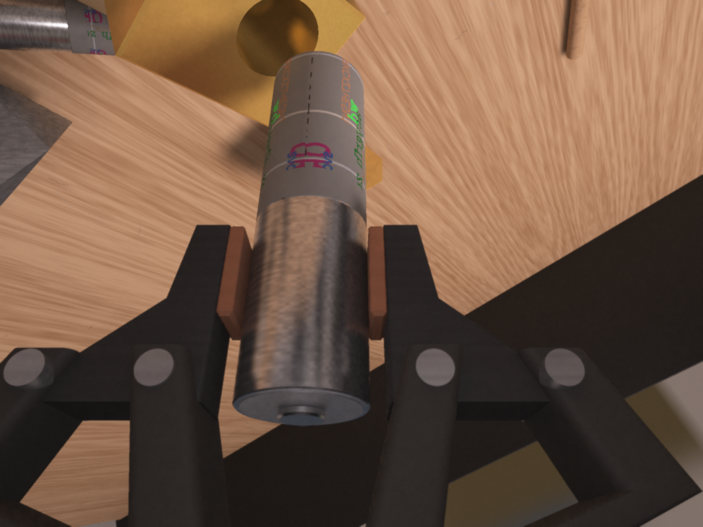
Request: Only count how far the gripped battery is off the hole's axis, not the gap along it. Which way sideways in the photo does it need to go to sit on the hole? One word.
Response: left
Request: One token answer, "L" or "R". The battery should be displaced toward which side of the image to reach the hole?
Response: L
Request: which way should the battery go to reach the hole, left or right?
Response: left
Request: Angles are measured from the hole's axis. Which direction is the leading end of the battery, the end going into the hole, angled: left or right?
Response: right
